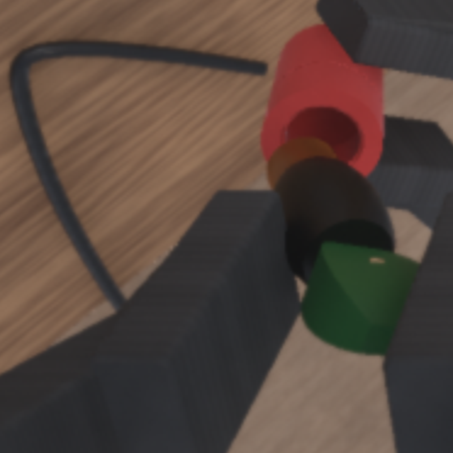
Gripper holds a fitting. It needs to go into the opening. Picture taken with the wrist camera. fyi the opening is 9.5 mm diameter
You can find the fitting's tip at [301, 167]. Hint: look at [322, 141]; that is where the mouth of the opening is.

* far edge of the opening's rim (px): [318, 172]
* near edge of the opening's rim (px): [327, 109]
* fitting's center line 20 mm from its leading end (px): [339, 239]
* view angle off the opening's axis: 27 degrees
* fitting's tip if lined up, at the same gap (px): [320, 154]
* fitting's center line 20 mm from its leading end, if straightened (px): [288, 251]
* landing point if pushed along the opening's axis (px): [303, 154]
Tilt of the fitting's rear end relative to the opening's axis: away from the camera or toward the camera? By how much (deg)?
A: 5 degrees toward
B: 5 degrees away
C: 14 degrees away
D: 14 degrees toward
A
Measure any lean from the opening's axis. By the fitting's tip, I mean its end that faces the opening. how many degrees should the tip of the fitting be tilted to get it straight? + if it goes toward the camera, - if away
+5°
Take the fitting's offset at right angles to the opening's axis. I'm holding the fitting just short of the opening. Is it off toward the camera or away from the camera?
It's off away from the camera.
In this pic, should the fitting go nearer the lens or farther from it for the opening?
Nearer
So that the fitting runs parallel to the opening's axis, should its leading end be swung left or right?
right
